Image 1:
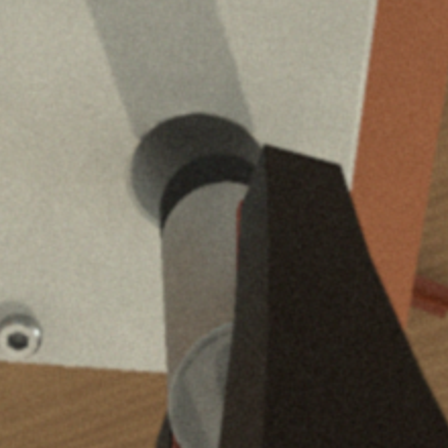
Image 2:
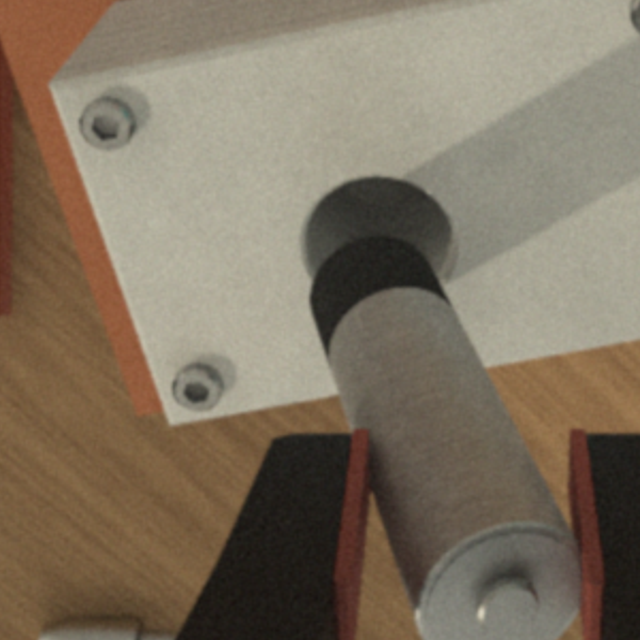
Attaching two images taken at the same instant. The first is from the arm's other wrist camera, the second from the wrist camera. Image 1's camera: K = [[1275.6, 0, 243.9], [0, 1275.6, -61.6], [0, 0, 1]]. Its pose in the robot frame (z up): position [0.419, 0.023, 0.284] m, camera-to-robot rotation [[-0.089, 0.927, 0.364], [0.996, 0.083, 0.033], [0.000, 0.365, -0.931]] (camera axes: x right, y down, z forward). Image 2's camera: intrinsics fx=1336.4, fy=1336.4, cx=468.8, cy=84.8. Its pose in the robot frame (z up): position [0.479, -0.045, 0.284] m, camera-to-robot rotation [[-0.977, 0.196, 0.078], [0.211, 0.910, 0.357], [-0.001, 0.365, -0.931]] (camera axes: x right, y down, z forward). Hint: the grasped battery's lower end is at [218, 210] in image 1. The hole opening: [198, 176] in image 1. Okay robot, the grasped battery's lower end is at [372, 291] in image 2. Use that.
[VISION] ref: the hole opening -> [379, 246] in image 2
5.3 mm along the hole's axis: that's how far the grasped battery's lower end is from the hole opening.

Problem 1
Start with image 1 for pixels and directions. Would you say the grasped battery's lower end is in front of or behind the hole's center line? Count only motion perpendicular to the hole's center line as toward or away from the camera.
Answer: Behind

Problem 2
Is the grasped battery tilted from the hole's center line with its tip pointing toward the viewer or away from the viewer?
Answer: Away

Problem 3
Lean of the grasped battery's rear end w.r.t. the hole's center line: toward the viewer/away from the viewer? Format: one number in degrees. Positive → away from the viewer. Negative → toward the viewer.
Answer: -16

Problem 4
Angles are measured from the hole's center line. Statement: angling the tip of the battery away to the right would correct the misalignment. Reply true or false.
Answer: true

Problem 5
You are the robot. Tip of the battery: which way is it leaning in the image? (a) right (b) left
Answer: b

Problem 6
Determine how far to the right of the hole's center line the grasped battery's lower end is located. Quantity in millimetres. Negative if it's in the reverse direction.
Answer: +2.6

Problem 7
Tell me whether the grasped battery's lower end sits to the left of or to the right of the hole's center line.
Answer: Right
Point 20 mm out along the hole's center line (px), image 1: [192, 275]
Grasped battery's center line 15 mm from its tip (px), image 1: [226, 253]
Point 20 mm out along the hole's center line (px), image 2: [366, 340]
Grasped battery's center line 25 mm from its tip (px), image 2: [426, 418]
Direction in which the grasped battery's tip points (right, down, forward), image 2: [-0.28, -0.35, 0.90]
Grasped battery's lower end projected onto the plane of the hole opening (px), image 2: [375, 267]
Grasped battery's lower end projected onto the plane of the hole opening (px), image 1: [219, 186]
